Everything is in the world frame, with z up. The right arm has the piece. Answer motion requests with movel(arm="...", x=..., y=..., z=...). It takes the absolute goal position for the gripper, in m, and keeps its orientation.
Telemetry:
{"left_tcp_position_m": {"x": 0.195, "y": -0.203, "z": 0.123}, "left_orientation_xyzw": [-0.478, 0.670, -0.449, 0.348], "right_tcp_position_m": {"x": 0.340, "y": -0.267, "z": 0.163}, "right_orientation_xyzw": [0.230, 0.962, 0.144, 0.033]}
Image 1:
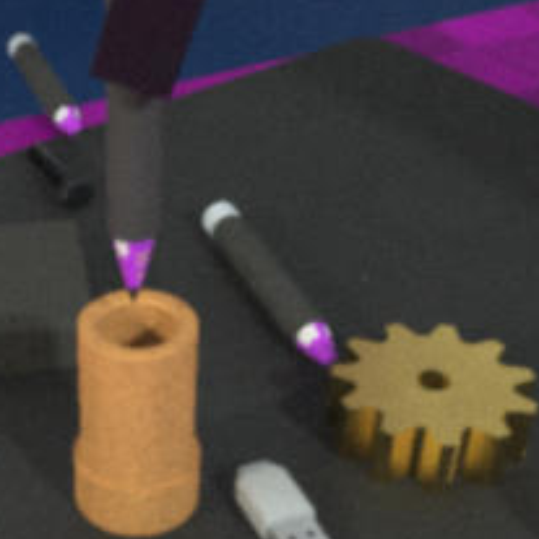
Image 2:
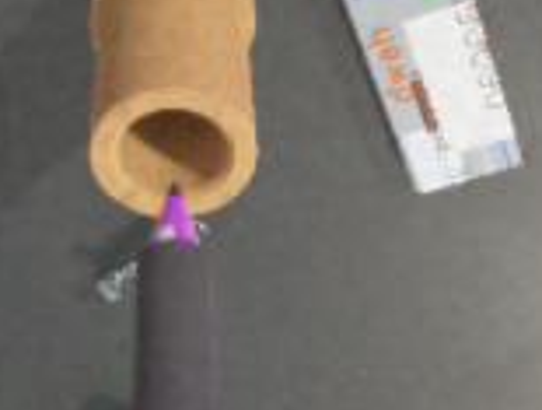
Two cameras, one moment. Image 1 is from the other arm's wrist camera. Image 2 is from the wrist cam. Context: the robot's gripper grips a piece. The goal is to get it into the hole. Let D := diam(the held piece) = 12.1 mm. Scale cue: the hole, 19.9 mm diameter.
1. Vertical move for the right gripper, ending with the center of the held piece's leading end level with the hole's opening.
movel(arm="right", x=0.340, y=-0.267, z=0.157)
